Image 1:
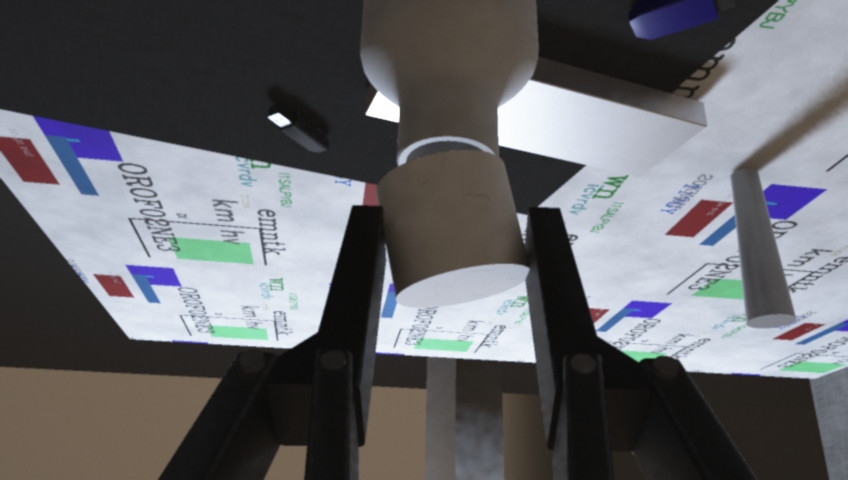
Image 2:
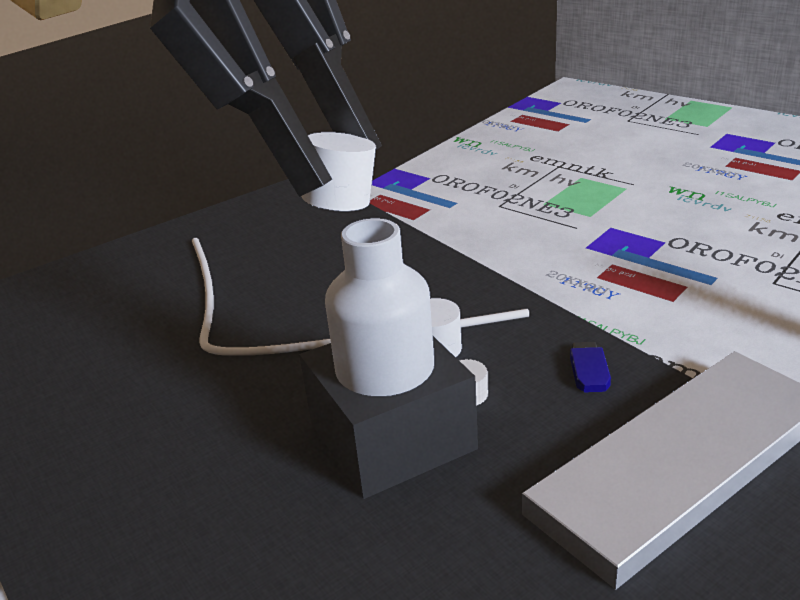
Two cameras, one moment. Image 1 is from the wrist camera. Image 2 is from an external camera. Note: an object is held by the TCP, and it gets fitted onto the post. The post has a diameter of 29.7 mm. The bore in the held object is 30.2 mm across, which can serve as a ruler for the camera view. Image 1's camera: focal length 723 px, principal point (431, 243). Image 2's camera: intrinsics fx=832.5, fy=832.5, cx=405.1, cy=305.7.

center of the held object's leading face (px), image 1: (440, 179)
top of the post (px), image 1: (448, 163)
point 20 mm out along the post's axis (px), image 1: (447, 225)
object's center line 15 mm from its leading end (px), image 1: (452, 233)
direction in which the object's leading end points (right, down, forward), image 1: [-0.19, -0.93, 0.31]
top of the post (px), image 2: (370, 231)
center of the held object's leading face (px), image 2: (335, 199)
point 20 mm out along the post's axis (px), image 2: (366, 195)
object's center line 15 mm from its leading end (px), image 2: (338, 170)
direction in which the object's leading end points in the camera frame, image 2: [-0.12, 0.90, 0.43]
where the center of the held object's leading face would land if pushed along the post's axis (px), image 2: (339, 226)
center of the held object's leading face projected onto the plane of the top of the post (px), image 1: (441, 129)
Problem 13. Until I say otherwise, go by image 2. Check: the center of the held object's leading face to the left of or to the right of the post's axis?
left
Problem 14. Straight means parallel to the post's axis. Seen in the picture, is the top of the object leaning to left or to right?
right
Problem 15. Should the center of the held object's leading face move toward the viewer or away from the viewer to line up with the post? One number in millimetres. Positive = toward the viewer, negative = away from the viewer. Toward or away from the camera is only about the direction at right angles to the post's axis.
+9.0
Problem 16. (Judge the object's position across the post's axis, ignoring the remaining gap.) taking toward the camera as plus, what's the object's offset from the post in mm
-9.0 mm
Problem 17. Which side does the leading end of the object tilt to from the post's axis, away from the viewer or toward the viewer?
toward
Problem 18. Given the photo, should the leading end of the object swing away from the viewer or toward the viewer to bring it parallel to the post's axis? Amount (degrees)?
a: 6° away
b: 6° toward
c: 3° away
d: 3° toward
a
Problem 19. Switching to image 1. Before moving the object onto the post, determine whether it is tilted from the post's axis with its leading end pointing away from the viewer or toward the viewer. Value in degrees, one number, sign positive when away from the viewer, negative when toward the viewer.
-6
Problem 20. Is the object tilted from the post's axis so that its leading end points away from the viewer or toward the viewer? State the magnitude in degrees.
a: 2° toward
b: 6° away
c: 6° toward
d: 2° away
c
